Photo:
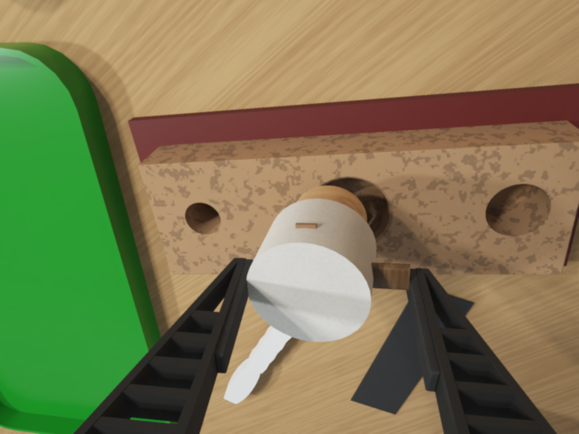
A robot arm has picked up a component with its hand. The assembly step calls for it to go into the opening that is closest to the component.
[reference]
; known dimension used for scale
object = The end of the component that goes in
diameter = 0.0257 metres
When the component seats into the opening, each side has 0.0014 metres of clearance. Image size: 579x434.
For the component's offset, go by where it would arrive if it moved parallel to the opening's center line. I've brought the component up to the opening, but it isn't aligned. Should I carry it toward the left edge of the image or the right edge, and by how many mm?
The right edge, 6.5 mm
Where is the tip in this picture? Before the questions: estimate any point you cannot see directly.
(330, 216)
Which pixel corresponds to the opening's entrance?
(349, 215)
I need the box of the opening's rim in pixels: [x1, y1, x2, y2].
[309, 179, 389, 247]
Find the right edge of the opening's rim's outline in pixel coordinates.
(389, 219)
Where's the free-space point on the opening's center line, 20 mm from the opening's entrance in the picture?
(347, 246)
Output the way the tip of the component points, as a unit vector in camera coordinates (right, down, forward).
[0.23, -0.50, 0.84]
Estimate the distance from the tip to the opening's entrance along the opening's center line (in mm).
3.5
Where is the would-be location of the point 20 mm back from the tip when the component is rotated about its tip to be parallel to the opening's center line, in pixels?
(325, 249)
